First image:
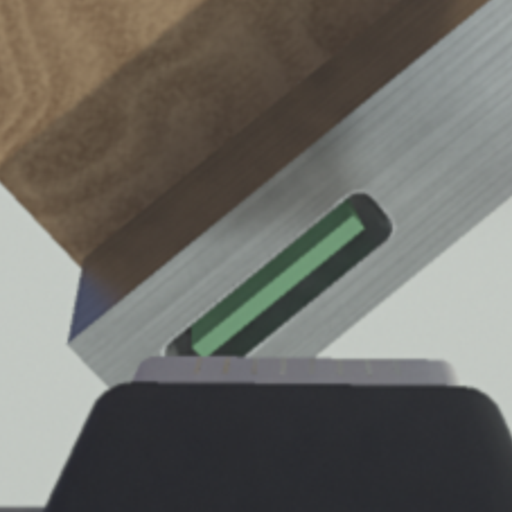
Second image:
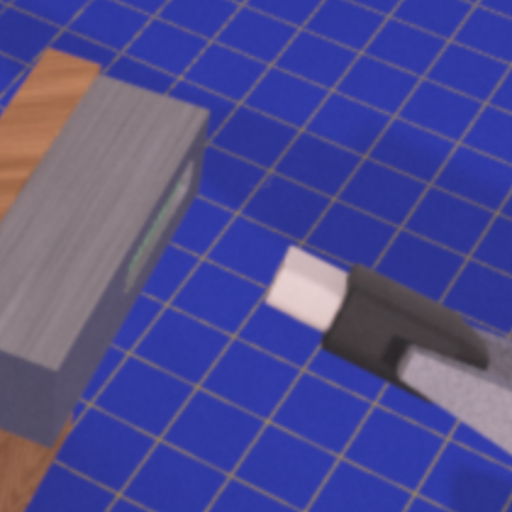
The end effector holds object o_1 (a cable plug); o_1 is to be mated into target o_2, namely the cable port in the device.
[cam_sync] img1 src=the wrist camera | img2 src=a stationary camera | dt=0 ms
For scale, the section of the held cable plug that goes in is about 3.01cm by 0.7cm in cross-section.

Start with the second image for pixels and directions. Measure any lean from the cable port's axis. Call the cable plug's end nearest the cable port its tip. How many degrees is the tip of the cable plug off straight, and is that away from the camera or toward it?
9°, toward the camera
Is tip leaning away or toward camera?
toward
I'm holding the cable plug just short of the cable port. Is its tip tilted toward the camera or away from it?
Toward the camera.
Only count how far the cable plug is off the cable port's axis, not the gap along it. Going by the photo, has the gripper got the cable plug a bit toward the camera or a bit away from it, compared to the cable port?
A bit away from the camera, 0.9 mm.
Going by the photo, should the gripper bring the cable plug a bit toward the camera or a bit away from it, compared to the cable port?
A bit toward the camera, 0.9 mm.
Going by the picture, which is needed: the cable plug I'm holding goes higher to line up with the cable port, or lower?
higher
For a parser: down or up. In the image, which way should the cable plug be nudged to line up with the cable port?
up
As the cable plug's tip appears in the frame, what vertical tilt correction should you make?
Tip tilted down
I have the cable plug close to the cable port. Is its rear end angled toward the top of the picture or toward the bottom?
Bottom
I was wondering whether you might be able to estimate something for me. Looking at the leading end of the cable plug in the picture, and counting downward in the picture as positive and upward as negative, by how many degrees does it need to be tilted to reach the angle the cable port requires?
+7°
